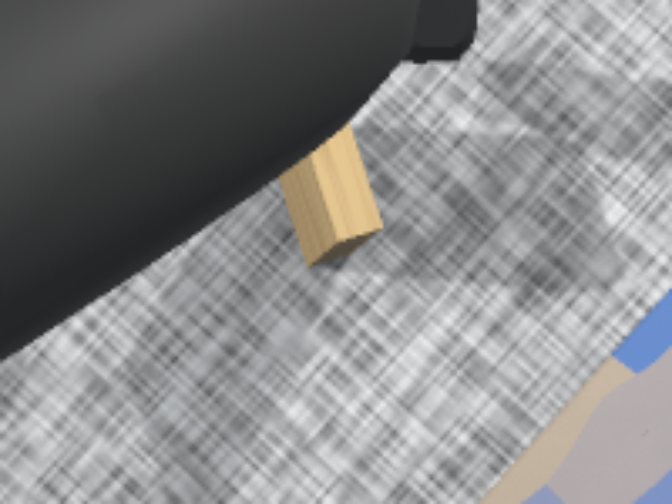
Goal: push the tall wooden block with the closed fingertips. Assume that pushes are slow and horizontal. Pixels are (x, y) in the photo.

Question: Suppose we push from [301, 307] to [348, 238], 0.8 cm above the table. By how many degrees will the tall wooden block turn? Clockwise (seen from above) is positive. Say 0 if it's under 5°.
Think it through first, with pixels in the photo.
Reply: In the photo, it goes mostly up.
The center of mass is at [321, 179]. Projected to the push's height, it's at [309, 191].
The push's line passes right of the center of mass.
Pushing up, right of the center of mass, turns it counterclockwise.
Answer: -28
